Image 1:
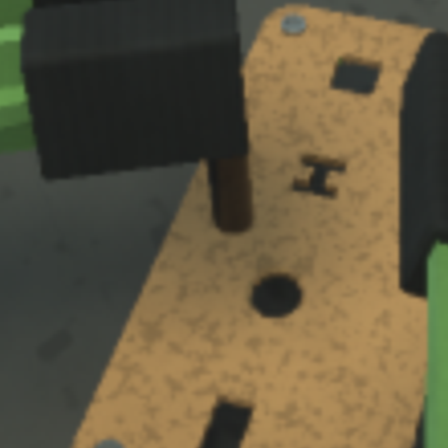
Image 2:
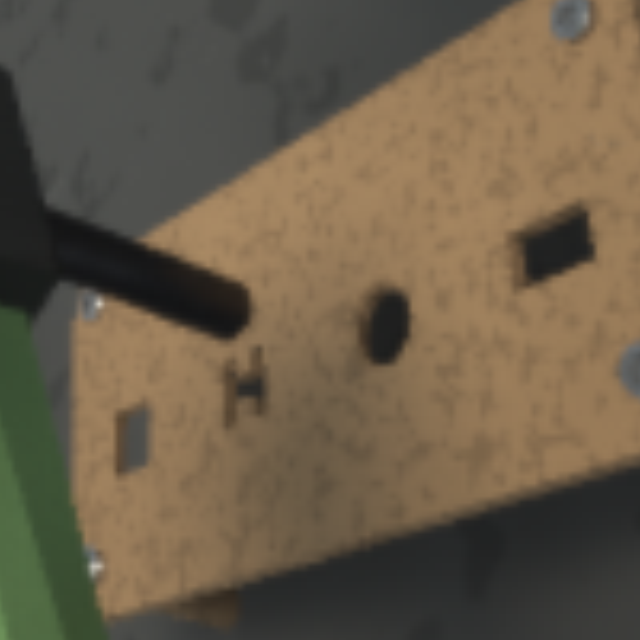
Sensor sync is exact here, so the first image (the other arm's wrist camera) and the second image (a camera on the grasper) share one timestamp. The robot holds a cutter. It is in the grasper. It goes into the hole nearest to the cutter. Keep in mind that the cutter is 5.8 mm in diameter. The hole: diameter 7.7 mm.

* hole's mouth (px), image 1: (276, 292)
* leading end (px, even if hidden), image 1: (233, 219)
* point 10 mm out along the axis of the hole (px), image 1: (272, 249)
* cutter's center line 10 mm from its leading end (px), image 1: (229, 175)
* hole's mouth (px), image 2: (379, 324)
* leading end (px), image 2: (236, 313)
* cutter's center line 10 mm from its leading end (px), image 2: (144, 278)
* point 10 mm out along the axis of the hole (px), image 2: (290, 295)
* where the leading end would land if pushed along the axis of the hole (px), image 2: (397, 365)
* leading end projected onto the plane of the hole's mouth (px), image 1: (241, 296)
